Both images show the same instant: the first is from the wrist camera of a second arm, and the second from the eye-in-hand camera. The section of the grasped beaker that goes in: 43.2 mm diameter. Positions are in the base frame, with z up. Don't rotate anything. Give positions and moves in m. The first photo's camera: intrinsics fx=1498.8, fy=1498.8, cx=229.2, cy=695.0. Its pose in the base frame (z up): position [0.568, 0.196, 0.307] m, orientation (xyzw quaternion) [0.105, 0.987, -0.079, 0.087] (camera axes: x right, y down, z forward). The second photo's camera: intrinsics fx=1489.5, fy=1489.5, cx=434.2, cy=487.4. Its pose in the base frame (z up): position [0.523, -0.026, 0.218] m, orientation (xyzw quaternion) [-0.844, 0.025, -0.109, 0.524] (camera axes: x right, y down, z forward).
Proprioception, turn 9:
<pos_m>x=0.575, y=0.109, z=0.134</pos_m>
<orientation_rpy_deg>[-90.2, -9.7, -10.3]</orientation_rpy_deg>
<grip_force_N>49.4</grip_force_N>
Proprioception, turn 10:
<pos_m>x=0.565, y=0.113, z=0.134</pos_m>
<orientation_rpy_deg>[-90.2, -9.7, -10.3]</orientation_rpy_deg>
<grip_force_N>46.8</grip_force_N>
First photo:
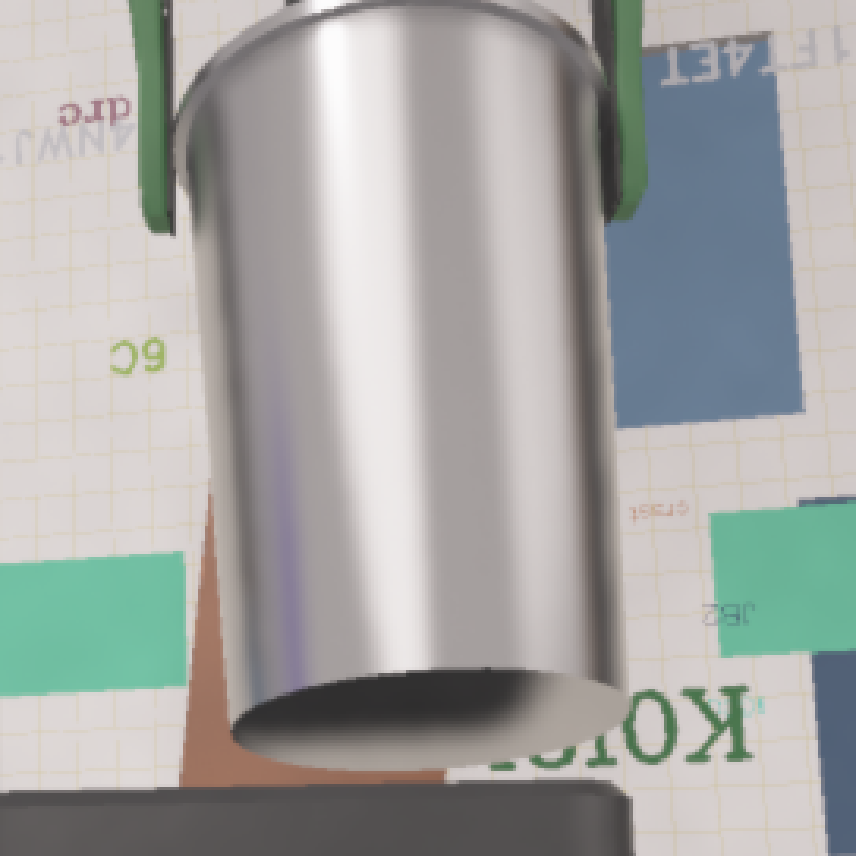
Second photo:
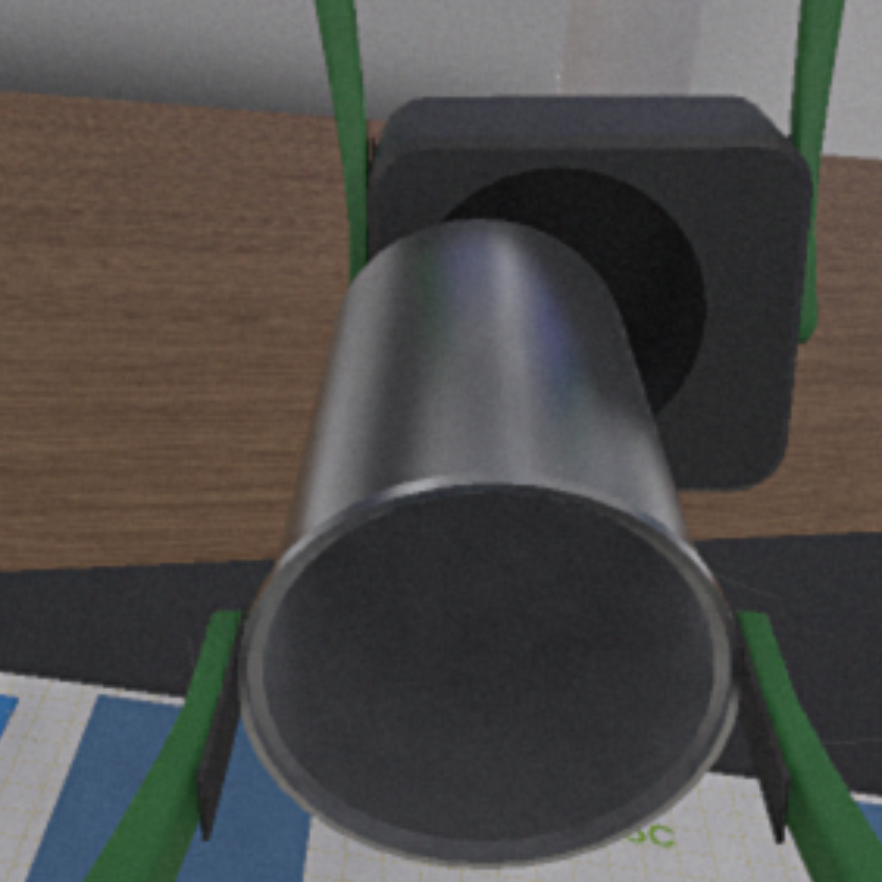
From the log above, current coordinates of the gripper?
x=0.565, y=0.113, z=0.134
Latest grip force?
46.8 N
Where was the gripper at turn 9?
x=0.575, y=0.109, z=0.134
